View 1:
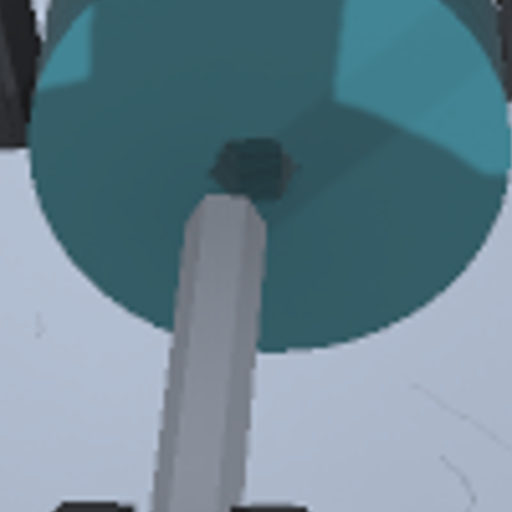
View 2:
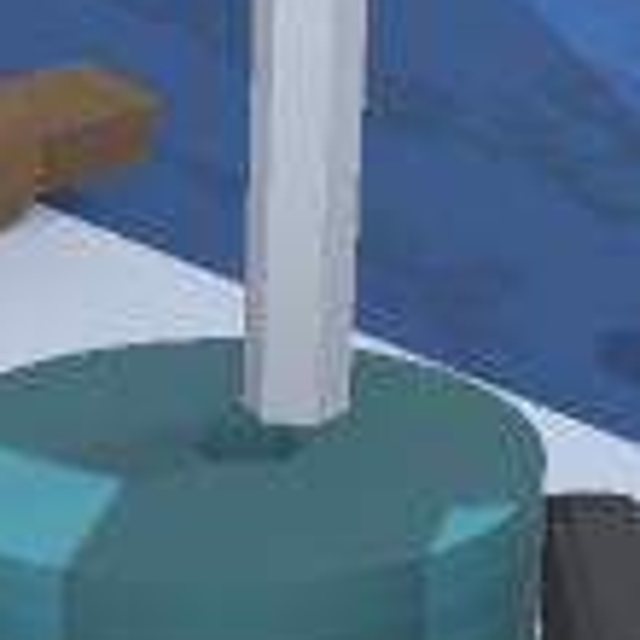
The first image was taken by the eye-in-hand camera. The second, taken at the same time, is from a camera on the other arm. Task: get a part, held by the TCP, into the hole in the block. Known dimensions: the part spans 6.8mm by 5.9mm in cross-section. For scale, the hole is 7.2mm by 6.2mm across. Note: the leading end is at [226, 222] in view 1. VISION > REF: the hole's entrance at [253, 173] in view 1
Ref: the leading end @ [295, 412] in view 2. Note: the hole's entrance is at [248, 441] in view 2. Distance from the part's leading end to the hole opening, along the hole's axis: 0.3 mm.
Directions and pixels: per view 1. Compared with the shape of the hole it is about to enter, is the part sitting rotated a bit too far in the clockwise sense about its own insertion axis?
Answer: Yes
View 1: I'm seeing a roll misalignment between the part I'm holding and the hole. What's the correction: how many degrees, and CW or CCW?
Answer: 8° CCW
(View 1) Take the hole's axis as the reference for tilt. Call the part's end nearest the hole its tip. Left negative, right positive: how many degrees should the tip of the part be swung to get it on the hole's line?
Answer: -2°
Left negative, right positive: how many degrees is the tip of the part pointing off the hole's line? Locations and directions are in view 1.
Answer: 2°
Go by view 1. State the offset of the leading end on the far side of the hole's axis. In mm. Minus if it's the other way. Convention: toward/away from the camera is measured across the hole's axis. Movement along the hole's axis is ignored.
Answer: 4.8
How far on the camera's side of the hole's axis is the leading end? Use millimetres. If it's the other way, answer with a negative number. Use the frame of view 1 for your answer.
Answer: -4.8
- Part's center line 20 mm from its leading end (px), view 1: [211, 368]
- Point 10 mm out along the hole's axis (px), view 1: [251, 243]
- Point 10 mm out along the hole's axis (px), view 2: [247, 288]
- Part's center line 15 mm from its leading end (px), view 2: [303, 184]
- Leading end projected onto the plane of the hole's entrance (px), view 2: [295, 416]
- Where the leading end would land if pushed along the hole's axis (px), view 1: [226, 220]
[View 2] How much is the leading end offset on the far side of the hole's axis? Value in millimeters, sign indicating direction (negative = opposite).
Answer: 4.3
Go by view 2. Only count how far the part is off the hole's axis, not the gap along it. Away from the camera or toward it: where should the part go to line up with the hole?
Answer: Toward it
